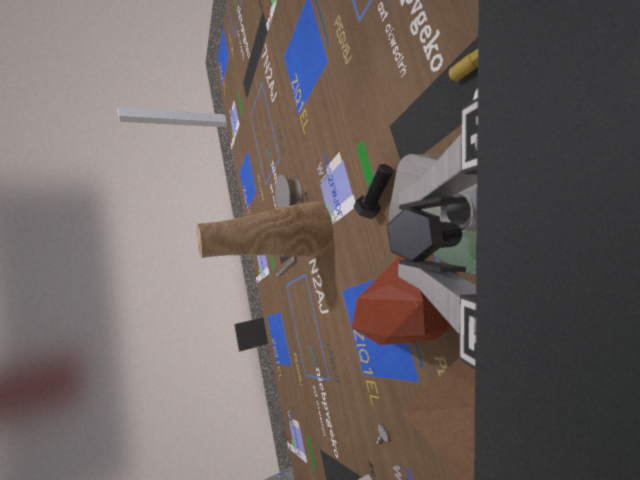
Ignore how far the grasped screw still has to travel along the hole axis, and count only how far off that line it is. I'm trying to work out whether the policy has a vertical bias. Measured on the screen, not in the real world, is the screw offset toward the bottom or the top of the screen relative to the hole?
Bottom

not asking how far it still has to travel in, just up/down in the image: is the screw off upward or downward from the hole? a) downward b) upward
a

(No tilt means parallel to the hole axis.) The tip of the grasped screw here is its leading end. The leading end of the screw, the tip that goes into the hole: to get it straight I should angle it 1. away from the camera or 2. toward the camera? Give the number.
2

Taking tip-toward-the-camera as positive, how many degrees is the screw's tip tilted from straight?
-21 degrees

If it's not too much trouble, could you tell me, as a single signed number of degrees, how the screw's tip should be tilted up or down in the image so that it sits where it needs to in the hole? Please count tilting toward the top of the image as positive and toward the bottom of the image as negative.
+4°

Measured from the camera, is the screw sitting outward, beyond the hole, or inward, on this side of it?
Outward

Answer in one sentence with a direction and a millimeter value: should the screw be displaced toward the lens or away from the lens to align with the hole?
It should be displaced 1.3 mm toward the lens.
